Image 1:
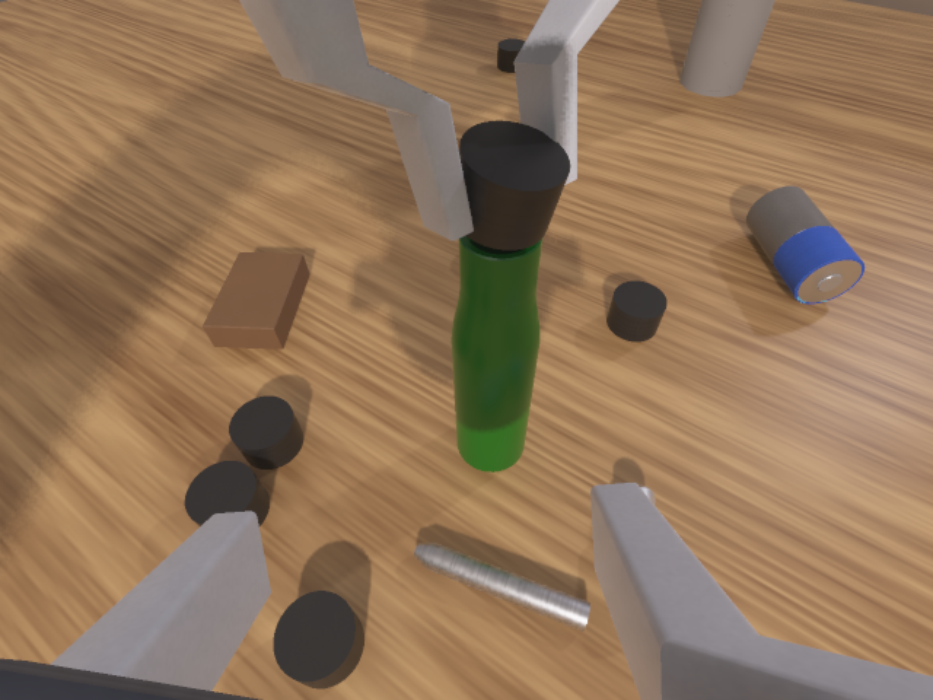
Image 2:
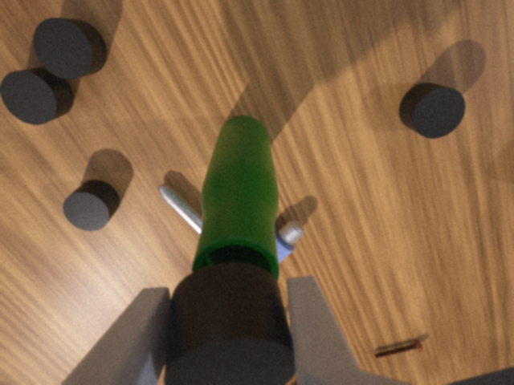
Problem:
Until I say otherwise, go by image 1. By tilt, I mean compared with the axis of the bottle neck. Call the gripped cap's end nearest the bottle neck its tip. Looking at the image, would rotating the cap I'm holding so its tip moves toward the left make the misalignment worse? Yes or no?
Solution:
Yes
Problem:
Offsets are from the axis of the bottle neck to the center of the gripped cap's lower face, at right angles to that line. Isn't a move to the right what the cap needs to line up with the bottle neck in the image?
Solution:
Yes
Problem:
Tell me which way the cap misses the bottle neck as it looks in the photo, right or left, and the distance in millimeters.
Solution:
Left, 0.7 millimeters
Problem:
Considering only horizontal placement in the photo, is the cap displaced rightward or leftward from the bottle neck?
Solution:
It's displaced leftward.
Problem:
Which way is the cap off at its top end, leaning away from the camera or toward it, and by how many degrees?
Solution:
Toward the camera, 3°
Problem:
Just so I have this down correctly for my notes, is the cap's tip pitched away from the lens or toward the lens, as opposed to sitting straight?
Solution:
Away
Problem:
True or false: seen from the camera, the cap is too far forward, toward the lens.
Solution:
True
